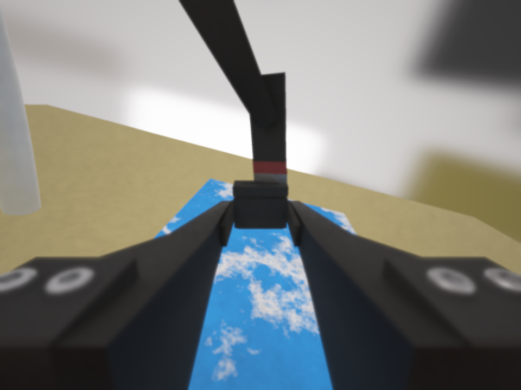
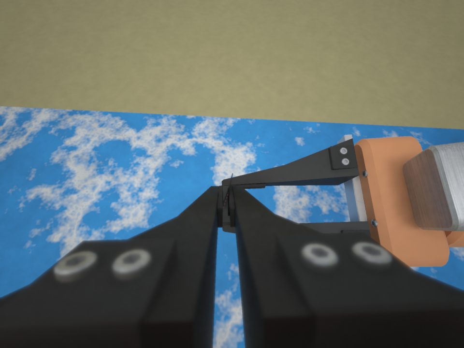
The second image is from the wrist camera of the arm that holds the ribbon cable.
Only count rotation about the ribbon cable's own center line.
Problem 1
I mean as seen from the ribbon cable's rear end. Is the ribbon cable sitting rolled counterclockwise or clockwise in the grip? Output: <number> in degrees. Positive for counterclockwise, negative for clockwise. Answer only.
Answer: -19
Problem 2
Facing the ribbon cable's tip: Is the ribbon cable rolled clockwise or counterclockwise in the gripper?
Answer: counterclockwise
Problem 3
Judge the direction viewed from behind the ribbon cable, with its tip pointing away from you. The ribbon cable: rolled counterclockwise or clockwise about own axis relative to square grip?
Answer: clockwise
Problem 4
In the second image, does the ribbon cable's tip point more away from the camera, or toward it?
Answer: away
